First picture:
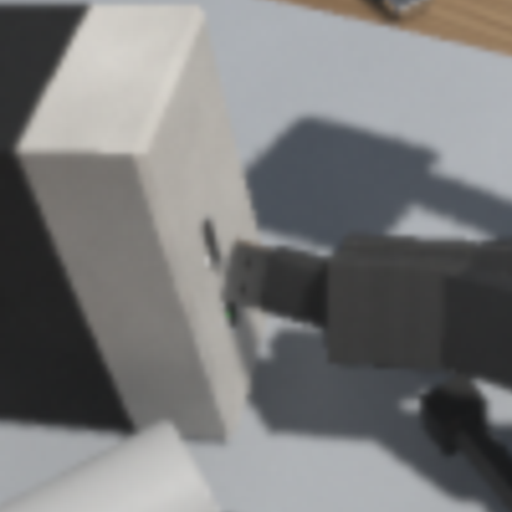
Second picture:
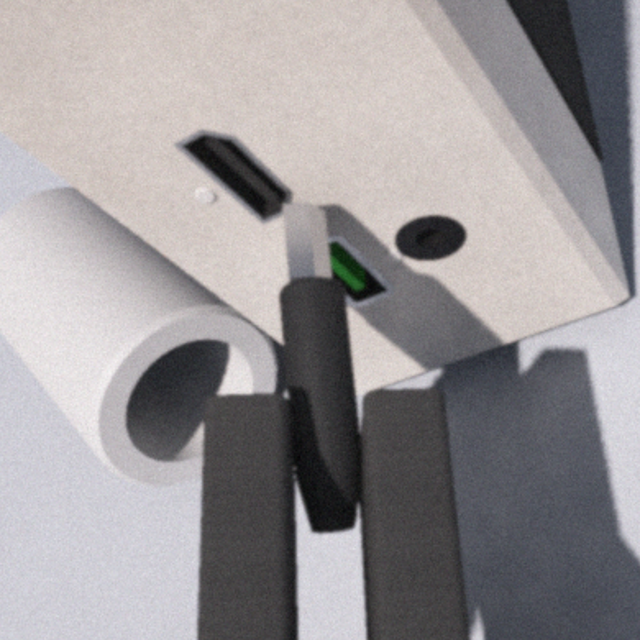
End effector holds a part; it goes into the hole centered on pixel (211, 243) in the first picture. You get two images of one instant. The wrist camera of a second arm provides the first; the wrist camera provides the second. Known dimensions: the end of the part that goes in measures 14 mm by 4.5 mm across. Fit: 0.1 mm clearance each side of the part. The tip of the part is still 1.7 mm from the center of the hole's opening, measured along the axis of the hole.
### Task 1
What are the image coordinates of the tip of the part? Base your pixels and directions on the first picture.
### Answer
(229, 267)
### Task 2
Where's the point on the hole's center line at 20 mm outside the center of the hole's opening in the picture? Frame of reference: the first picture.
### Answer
(301, 248)
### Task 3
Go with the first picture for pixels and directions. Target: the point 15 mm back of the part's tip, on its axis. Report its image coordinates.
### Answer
(294, 285)
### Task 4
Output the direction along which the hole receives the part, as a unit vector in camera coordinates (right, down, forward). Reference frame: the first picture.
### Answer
[-0.99, -0.06, 0.12]
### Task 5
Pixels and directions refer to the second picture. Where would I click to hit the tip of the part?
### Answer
(304, 230)
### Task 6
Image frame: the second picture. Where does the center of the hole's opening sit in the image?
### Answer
(242, 175)
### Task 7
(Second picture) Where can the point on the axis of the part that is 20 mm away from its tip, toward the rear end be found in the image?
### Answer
(321, 399)
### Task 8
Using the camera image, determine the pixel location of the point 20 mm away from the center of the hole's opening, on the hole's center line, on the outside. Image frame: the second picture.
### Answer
(240, 331)
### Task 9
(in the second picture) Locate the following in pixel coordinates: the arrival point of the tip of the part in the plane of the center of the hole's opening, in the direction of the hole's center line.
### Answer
(304, 218)
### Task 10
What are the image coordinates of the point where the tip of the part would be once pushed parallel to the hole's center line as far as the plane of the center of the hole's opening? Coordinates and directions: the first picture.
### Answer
(221, 267)
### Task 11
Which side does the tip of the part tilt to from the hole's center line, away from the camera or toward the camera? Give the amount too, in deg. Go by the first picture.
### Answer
7 deg toward
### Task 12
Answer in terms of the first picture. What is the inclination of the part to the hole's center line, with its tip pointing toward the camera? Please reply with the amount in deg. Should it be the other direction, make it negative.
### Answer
+7
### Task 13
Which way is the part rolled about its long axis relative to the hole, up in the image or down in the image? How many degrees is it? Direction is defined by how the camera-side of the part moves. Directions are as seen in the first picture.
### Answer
33 deg up
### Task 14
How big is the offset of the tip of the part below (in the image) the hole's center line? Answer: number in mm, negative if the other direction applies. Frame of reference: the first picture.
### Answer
+5.1
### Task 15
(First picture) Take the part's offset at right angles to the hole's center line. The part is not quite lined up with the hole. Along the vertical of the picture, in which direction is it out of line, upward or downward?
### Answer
Downward
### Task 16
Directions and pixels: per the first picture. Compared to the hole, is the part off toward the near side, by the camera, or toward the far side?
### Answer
Toward the far side, 8.2 mm.
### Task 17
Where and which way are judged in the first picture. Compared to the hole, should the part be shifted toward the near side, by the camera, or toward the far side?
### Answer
Toward the near side, 8.2 mm.
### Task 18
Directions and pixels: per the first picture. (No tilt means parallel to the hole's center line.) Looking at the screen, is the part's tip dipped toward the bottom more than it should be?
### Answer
No
